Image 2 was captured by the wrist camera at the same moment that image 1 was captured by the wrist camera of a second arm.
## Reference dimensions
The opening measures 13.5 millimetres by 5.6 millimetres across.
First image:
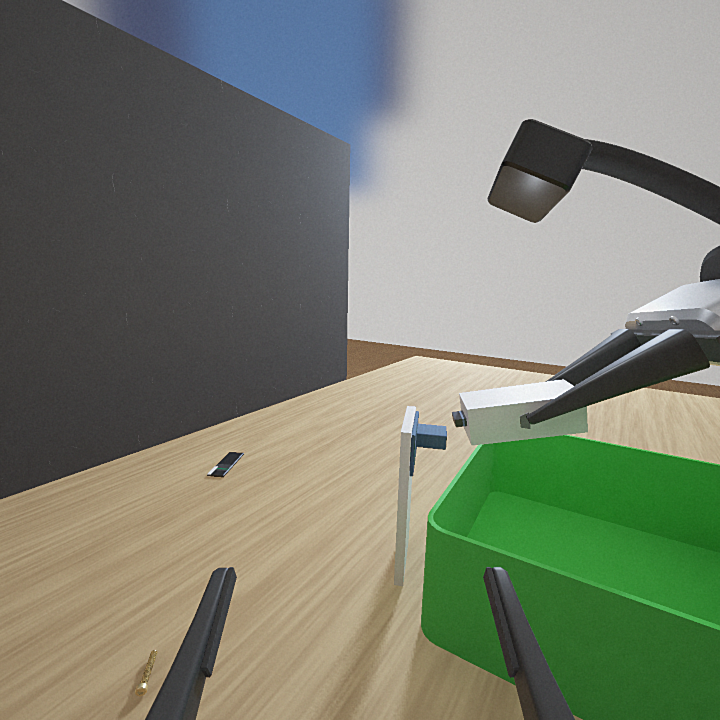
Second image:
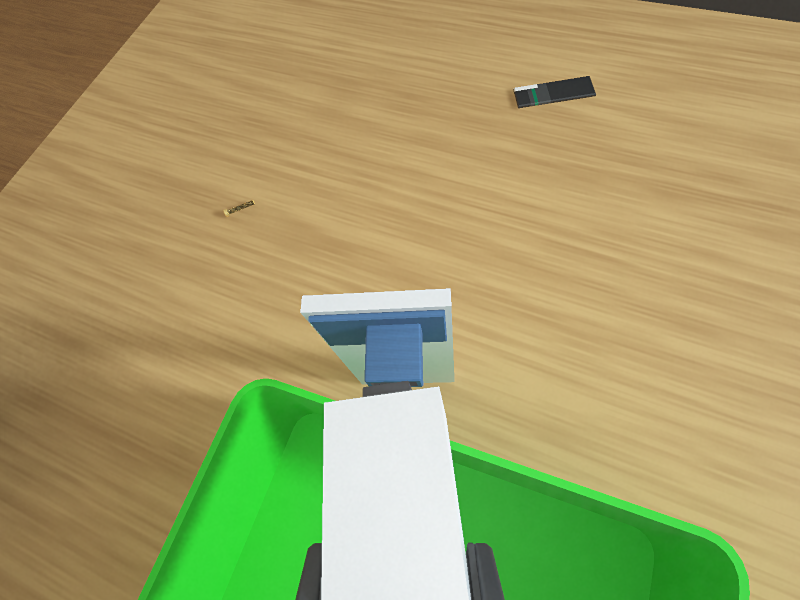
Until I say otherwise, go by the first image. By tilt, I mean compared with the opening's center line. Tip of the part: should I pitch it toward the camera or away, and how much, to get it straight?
Away, 2°

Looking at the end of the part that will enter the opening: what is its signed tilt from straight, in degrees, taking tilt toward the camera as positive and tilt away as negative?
2°

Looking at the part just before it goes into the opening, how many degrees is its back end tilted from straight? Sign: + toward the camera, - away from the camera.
-2°

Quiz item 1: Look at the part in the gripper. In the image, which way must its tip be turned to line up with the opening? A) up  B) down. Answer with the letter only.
A

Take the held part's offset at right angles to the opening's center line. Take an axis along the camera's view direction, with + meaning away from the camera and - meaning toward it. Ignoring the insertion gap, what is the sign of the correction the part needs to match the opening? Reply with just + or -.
+

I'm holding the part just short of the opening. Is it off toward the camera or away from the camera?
It's off toward the camera.

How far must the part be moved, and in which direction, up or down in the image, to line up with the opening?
11.0 mm down
